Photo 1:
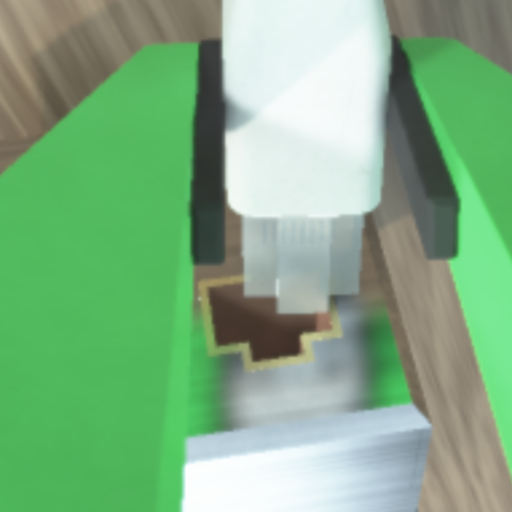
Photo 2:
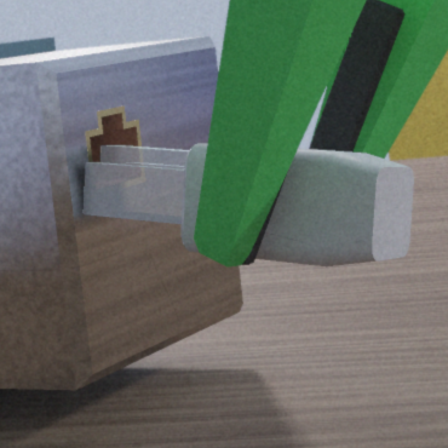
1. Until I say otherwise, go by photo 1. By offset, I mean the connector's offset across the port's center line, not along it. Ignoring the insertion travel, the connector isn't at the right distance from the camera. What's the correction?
Bring it closer to the camera.
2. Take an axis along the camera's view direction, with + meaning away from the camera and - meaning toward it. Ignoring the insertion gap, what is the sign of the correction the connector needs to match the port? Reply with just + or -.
-
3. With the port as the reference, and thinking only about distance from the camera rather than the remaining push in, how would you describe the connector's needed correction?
Closer to the camera
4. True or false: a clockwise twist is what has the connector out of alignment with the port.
True
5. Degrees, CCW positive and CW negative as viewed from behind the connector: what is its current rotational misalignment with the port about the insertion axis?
-8°
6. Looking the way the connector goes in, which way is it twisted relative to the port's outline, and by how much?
Clockwise, 8°
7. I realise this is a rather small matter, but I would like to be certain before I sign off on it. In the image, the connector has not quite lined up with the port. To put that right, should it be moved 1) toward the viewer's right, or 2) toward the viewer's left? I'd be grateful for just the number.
2
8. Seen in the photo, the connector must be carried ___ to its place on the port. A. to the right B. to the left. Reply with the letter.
B
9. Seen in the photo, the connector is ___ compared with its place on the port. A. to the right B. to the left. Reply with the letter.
A
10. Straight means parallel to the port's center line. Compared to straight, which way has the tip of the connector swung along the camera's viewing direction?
Toward the camera
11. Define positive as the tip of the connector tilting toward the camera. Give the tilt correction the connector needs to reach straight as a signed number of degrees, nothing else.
-7
